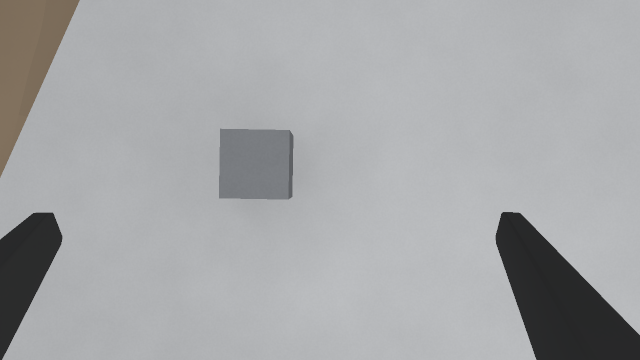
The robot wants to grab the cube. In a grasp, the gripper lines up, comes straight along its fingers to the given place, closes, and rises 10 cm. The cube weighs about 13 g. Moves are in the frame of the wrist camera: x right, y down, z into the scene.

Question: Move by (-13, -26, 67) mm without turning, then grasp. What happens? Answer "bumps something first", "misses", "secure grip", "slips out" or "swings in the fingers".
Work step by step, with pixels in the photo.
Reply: Open fingertips: (117, 136) and (397, 136)
Their height above the table: 15 mm
Way in: clear.
The fingers overlap it by 15 mm from their tips.
Width at the pads: 24 mm
Once gripped, the pads press on it head-on.
Weight: about 13 g
Center of mass: (258, 165)
The pads can hold that.
Answer: secure grip
